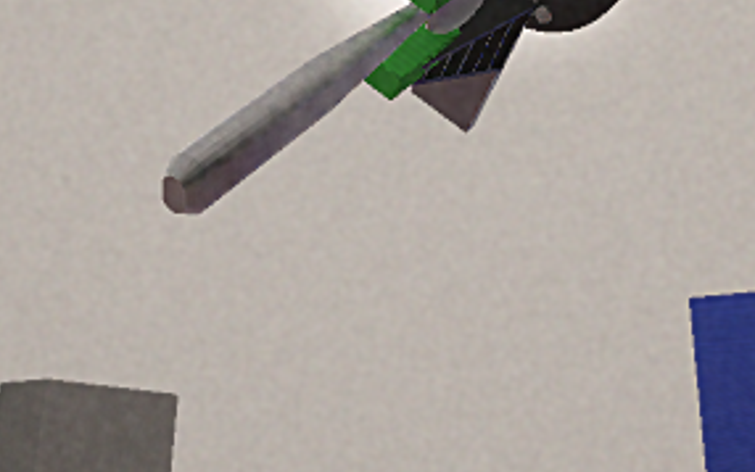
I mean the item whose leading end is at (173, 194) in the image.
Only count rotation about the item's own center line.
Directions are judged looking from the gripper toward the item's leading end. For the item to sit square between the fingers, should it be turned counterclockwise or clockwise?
Counterclockwise

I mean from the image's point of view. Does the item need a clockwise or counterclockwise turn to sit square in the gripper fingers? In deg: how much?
Clockwise, 19 degrees
